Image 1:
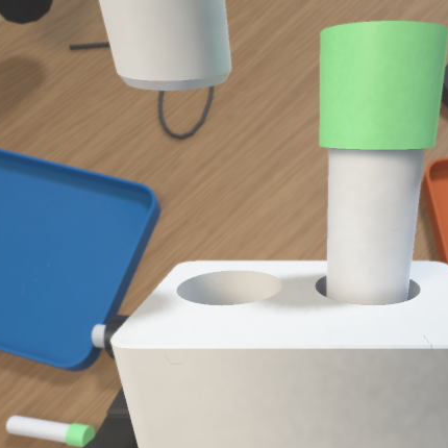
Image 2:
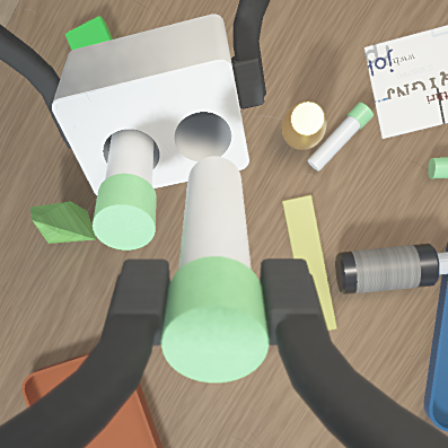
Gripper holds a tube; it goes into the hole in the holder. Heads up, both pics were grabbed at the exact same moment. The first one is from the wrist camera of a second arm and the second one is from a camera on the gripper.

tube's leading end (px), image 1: [177, 79]
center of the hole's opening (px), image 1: [230, 286]
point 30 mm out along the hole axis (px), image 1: [208, 57]
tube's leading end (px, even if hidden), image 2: [214, 180]
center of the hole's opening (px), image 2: [203, 138]
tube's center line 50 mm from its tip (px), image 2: [214, 311]
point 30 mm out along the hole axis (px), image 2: [208, 204]
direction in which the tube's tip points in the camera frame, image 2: [0.01, -0.59, 0.81]
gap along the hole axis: 2.7 cm
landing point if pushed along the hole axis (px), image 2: [209, 120]
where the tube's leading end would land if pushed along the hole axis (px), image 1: [205, 297]

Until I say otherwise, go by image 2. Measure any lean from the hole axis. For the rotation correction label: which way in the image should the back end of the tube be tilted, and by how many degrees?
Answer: Right, 2°

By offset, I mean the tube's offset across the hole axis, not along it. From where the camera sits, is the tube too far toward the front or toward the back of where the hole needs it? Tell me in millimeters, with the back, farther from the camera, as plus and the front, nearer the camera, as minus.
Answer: -6 mm

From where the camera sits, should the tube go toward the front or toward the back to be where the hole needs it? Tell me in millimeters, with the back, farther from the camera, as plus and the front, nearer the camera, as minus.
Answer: +6 mm

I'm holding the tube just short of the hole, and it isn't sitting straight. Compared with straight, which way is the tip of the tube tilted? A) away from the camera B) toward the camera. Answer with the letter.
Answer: A

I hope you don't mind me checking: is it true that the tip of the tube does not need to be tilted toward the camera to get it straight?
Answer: No
